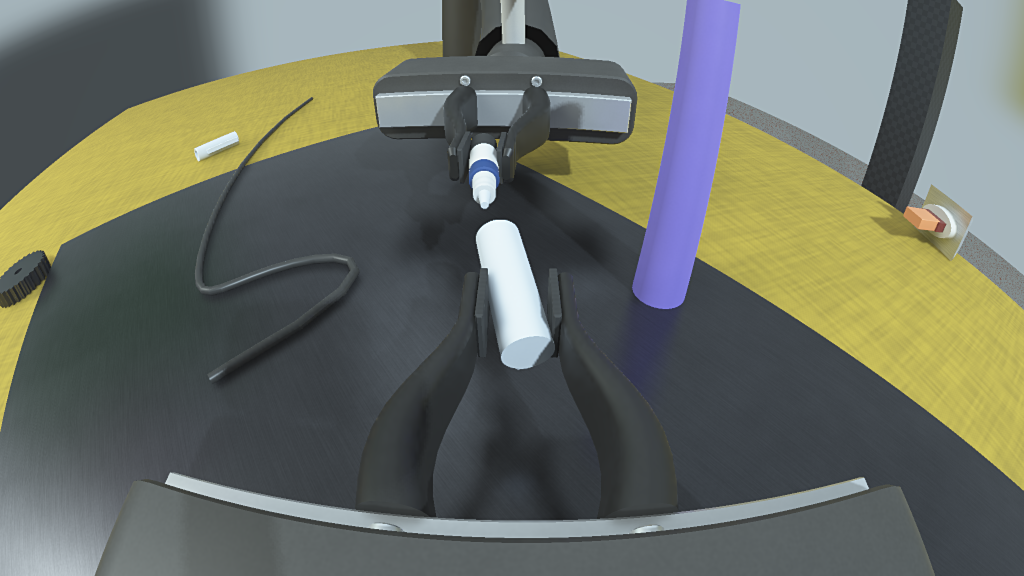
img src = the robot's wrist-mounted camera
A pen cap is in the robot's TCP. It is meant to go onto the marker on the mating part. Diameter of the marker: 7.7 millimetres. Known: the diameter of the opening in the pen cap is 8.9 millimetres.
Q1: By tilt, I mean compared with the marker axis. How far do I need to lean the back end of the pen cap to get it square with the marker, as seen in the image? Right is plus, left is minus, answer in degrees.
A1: -8°
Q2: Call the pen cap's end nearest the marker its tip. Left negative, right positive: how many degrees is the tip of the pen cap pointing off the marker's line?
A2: -8°
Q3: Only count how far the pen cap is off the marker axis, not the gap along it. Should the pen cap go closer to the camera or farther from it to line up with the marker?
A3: Closer
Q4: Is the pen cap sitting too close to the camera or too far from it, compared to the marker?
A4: Too far
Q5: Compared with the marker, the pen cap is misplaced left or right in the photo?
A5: Right
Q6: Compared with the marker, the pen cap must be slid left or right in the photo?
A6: Left
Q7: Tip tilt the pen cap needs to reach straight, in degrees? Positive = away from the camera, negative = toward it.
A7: +6°
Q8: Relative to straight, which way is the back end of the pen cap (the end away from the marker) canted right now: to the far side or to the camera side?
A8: Far side
